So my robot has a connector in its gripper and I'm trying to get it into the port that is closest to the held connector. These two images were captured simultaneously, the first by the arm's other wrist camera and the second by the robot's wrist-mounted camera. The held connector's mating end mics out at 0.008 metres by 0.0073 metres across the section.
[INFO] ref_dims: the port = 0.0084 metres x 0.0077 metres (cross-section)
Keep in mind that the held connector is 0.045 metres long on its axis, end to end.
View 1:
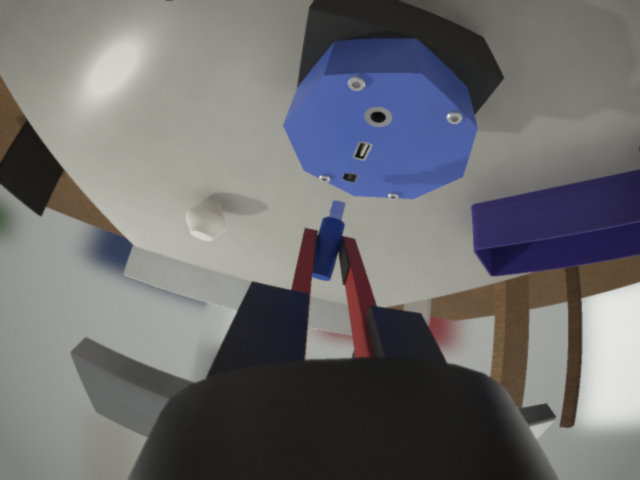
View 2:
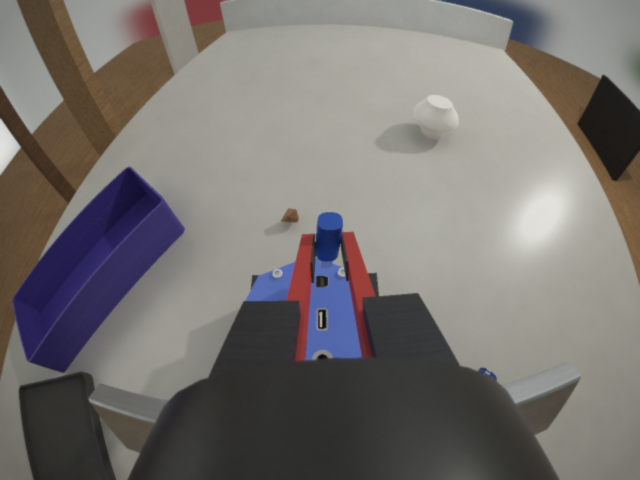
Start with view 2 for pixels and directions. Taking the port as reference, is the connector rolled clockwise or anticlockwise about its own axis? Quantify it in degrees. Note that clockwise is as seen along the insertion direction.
1° anticlockwise
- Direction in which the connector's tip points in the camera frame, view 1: [0.25, -0.89, 0.39]
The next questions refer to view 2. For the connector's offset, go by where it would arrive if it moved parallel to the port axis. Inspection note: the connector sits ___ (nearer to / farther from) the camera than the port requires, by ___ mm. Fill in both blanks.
Farther from, 5.4 mm
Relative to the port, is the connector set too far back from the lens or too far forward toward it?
Too far back from the lens, 5.4 mm.
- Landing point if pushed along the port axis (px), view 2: [326, 273]
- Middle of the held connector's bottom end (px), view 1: [338, 204]
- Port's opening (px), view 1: [349, 177]
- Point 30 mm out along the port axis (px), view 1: [342, 222]
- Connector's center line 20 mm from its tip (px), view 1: [330, 234]
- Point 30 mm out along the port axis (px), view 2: [319, 260]
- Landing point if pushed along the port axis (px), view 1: [342, 181]
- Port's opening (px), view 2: [321, 281]
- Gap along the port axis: 16.3 mm
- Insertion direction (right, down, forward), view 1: [0.17, -0.91, 0.39]
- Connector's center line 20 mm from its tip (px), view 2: [327, 246]
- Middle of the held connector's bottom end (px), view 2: [326, 262]
